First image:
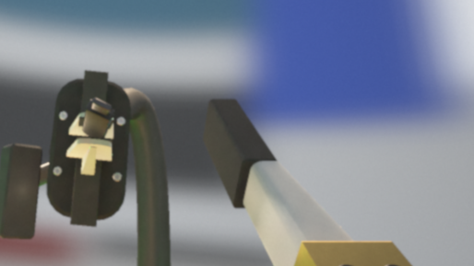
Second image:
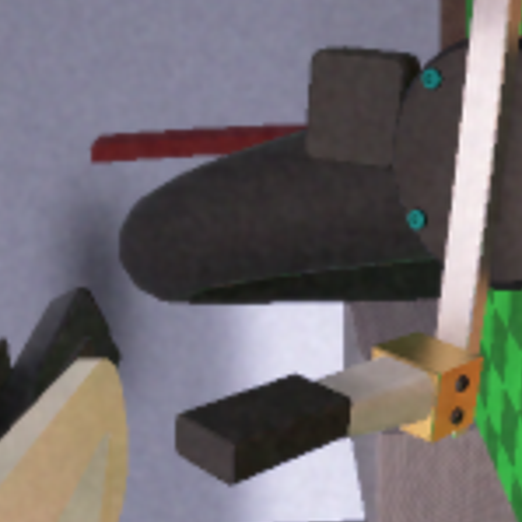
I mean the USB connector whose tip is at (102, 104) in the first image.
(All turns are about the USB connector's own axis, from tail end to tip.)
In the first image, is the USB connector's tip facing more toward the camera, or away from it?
Toward
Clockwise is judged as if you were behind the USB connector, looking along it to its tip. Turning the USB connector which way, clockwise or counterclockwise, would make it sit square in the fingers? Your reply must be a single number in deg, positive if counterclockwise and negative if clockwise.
-22
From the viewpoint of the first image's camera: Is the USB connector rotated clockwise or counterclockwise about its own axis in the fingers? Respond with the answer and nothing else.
Clockwise
